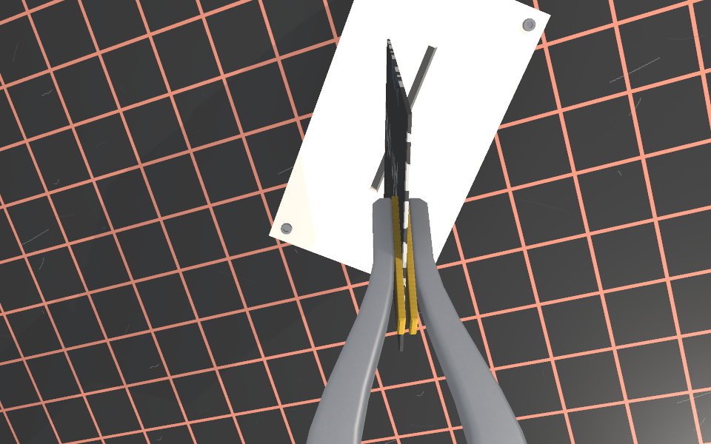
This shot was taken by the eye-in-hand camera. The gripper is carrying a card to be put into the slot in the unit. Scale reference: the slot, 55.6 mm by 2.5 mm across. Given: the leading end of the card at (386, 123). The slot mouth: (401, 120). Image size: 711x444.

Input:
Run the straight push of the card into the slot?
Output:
Not yet. Swing the card's back end 3 degrees to the left and 7 degrees toward the top of the picture, pivoting on its leading end. Twist it 21 degrees clockwise, as seen from its back end. Move the card 5.3 mm to the right and 2.8 mm toward the bottom of the picture. Then push it straight in.
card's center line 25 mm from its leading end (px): (390, 148)
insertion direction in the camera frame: [0.05, -0.32, 0.95]
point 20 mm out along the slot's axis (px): (402, 130)
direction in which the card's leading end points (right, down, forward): [0.00, -0.42, 0.91]
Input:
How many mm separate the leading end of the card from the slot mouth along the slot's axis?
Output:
Hard to tell when looking along the axis: probably 13 to 37 mm. A look from the side would help.
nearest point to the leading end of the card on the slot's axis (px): (402, 132)
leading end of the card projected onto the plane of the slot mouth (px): (386, 112)
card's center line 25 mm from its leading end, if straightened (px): (386, 138)
